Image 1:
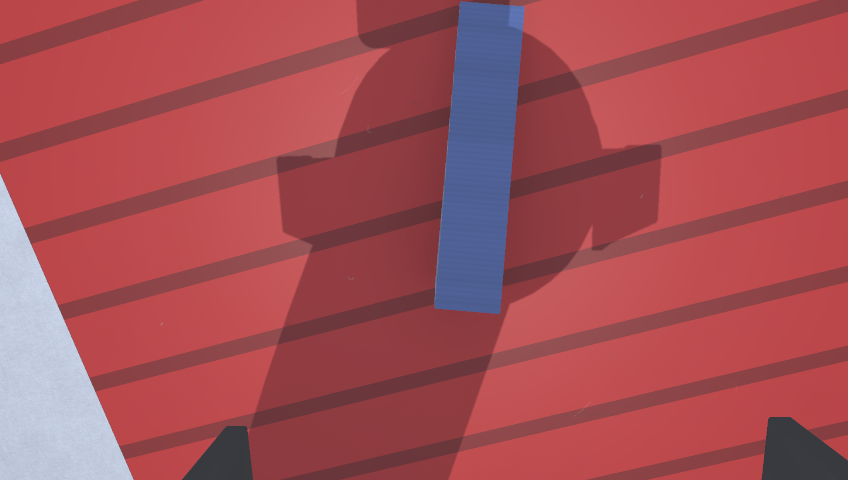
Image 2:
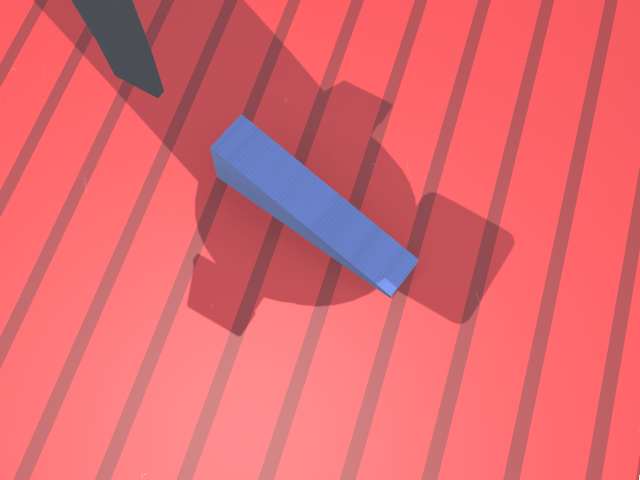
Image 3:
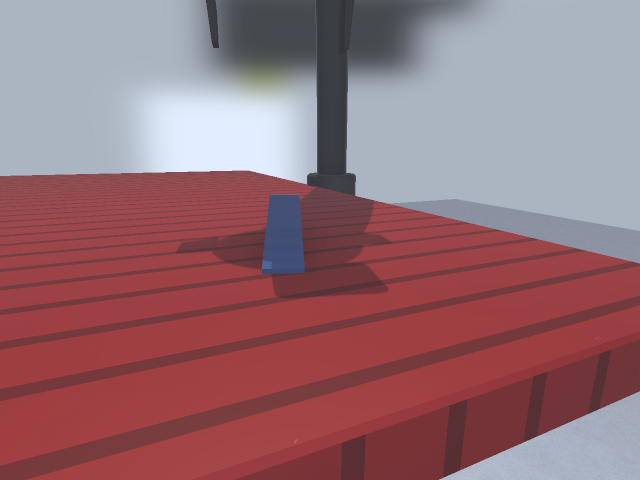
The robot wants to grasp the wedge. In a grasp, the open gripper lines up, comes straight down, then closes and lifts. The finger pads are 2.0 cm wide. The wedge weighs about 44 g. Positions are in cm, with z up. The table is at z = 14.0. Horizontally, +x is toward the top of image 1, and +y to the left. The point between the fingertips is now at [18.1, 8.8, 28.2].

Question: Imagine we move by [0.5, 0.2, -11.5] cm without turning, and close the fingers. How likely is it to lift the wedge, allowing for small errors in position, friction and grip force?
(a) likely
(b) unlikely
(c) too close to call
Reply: c

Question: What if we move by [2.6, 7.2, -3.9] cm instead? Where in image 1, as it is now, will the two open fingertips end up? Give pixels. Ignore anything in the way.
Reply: [4, 276] and [381, 266]

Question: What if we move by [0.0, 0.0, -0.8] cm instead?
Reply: [266, 447] and [738, 440]
